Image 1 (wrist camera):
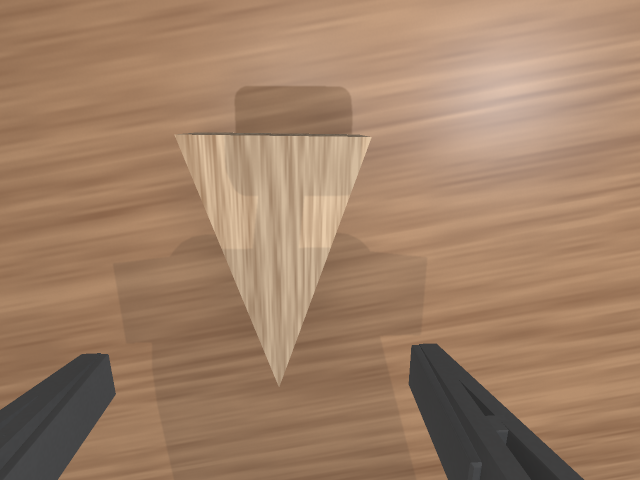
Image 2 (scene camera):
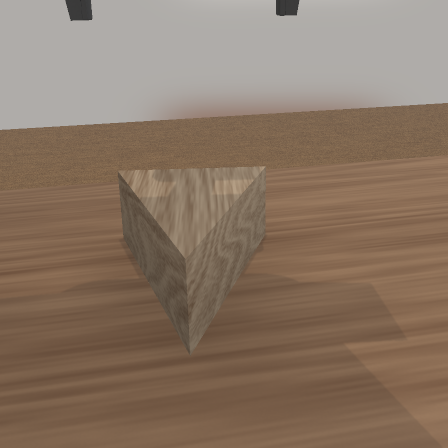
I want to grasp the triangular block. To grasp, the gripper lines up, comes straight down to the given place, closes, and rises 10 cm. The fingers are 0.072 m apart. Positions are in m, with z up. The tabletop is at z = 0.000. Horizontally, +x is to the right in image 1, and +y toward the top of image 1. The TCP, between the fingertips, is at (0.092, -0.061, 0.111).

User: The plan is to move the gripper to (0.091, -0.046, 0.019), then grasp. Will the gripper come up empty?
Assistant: No.

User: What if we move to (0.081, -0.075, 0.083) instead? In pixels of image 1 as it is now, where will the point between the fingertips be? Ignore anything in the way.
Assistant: (238, 355)

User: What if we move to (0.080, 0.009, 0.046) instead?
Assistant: (236, 84)
